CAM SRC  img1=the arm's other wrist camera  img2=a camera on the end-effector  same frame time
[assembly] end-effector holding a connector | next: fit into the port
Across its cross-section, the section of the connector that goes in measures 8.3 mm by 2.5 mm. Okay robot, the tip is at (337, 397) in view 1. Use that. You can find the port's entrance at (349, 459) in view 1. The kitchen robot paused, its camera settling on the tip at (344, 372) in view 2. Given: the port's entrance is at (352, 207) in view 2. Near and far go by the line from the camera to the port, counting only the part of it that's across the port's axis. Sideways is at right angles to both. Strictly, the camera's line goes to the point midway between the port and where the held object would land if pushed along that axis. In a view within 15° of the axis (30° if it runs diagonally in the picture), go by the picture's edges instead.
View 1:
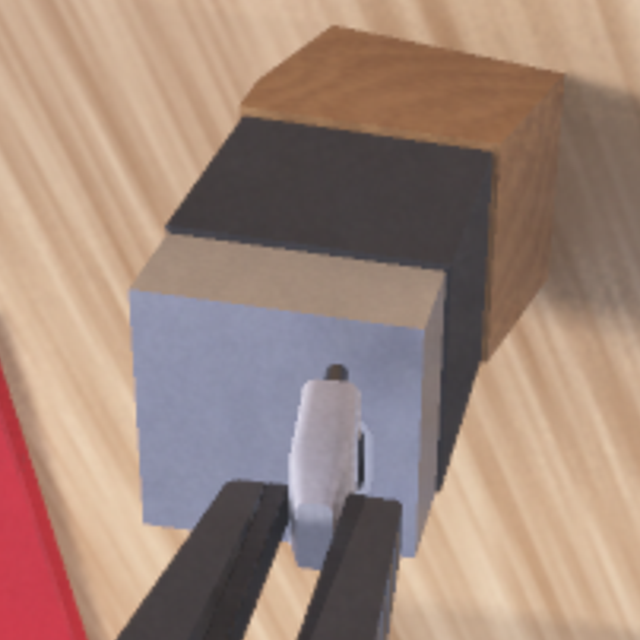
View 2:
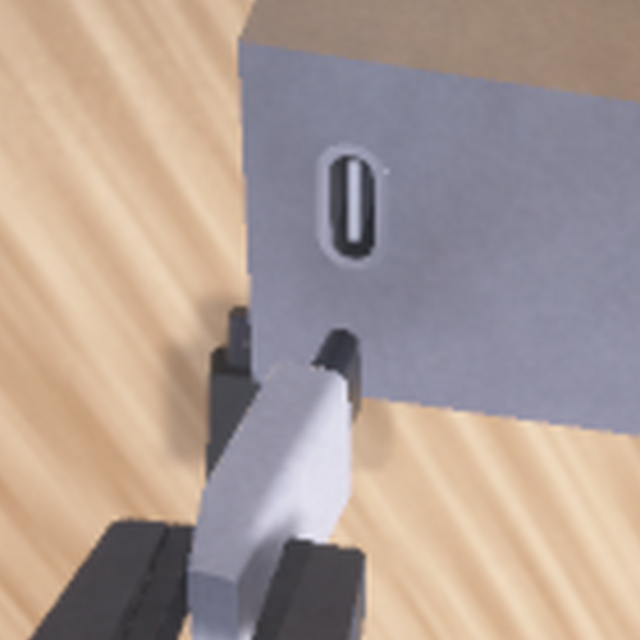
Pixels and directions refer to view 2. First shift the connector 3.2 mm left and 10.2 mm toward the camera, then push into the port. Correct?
Not yet. Tilt the connector's tail end 7° right, pivoting on its tip. Then make that move, and push it straight in.
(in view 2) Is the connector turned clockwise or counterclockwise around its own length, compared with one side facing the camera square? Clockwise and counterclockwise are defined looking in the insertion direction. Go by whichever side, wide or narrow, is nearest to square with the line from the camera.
counterclockwise
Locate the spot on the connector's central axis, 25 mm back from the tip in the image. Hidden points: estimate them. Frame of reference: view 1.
(315, 524)
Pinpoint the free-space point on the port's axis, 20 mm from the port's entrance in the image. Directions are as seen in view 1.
(311, 555)
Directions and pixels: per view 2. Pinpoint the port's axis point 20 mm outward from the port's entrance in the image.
(292, 379)
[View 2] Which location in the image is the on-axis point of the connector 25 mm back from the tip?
(225, 593)
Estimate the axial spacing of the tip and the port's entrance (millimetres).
5.4 mm
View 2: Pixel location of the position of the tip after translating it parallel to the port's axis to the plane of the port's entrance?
(359, 327)
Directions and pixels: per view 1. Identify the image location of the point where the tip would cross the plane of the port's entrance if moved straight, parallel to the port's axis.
(347, 374)
